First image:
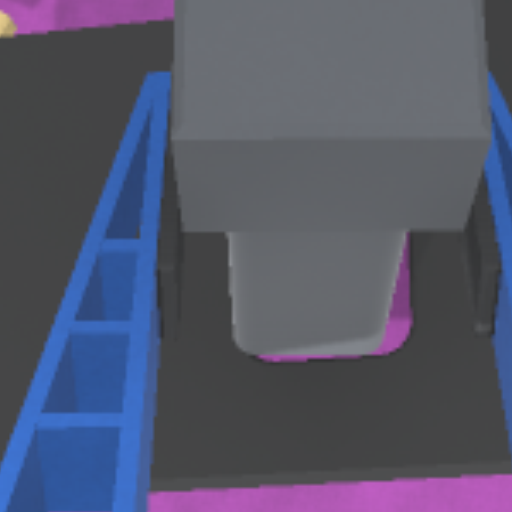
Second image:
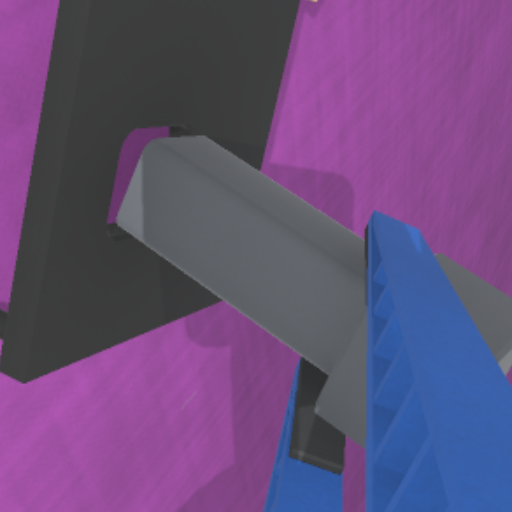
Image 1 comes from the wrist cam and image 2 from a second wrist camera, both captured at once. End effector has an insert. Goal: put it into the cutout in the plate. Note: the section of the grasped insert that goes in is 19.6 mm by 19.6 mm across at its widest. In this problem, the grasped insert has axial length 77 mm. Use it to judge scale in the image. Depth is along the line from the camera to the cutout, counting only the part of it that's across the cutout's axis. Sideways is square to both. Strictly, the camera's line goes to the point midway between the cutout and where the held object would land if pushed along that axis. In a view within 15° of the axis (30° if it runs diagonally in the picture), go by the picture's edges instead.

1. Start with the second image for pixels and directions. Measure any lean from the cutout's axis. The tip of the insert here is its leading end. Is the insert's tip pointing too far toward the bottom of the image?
No

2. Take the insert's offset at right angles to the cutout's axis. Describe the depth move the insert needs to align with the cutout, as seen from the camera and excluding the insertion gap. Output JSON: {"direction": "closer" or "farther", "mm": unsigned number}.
{"direction": "farther", "mm": 2.7}

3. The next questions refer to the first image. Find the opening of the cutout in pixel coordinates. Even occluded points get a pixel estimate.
(325, 276)

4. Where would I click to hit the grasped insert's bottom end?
(308, 282)

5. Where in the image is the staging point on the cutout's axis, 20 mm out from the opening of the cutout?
(298, 217)

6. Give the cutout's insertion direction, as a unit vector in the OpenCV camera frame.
[0.19, 0.46, 0.87]

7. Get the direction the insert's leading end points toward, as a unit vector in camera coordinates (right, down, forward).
[0.00, 0.44, 0.90]

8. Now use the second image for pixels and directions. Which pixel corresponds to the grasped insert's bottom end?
(163, 179)

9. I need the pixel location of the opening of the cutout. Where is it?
(153, 180)

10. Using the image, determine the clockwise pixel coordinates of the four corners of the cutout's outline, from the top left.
(127, 130), (197, 126), (176, 223), (105, 240)

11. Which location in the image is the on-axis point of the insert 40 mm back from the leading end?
(321, 287)

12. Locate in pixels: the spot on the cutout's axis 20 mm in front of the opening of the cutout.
(236, 213)

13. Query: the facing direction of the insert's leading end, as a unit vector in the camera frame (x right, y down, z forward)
[-0.82, -0.51, 0.26]

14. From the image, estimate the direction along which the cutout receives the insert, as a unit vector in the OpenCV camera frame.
[-0.90, -0.33, 0.28]

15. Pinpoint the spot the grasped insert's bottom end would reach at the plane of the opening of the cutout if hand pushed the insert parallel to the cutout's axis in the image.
(148, 173)

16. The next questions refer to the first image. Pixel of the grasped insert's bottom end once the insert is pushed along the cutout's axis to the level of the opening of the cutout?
(313, 293)
